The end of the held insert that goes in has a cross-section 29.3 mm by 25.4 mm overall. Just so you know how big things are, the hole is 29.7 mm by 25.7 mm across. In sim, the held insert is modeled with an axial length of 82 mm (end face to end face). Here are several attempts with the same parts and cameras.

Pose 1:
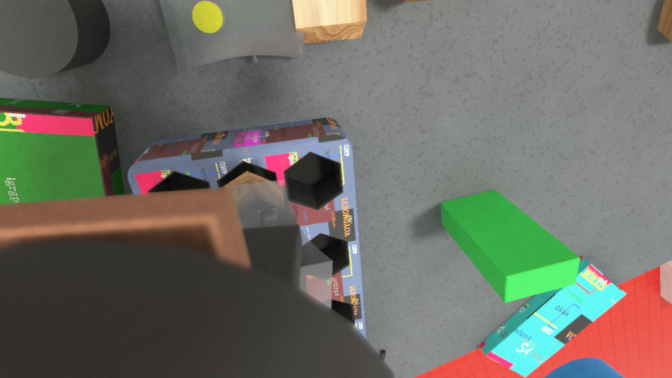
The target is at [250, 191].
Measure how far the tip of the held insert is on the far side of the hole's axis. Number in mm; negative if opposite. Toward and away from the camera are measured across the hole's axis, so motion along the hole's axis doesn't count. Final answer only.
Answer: 0

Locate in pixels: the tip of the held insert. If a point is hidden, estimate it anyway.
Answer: [248, 199]

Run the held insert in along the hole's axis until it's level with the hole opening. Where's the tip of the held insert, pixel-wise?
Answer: [249, 191]

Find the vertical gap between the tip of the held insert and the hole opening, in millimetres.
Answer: 8 mm

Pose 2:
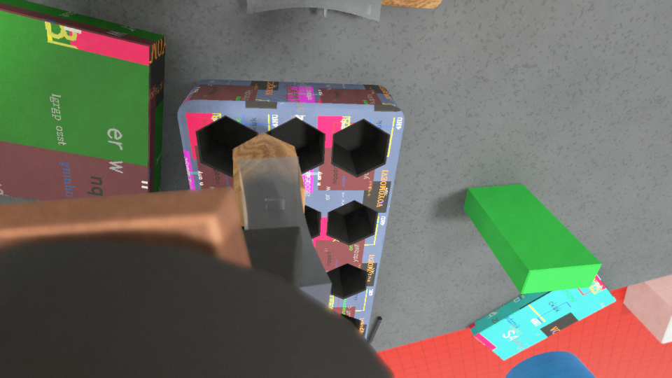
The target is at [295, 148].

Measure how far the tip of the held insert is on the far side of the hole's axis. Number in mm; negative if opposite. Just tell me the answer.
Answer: 0

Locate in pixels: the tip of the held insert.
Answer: [264, 160]

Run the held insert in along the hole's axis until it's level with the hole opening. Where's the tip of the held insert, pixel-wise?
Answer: [266, 146]

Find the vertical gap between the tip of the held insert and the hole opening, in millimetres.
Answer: 14 mm

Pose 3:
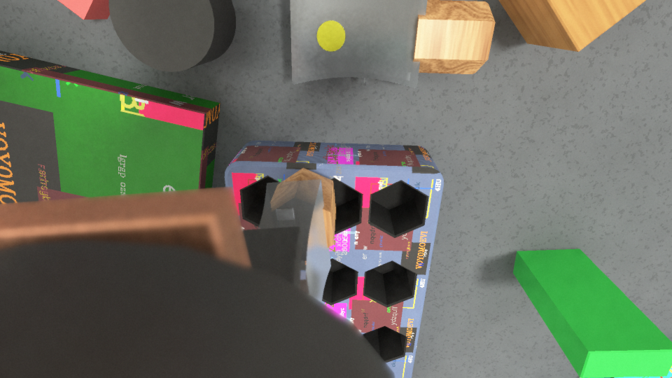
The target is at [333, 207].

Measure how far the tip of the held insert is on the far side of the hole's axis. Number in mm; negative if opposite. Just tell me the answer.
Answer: -6

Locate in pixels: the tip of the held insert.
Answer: [307, 195]

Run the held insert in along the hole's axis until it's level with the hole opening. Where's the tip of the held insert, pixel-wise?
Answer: [308, 193]

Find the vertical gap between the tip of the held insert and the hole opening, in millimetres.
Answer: 2 mm
